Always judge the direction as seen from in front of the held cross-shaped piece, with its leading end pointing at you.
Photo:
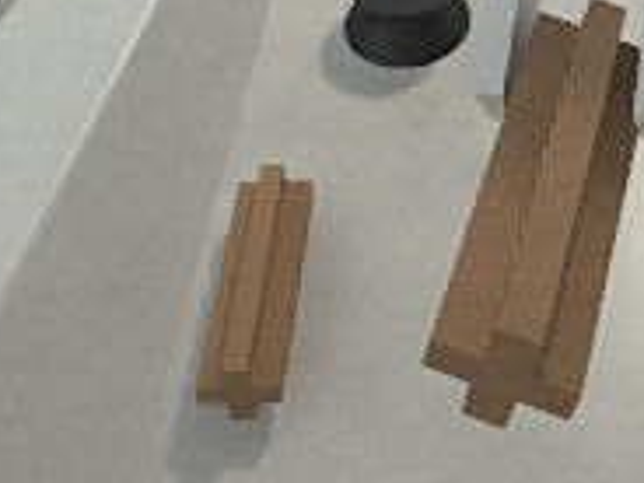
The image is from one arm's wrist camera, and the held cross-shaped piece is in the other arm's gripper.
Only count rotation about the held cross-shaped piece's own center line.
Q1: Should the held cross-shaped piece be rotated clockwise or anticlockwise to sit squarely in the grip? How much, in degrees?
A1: 19 deg anticlockwise
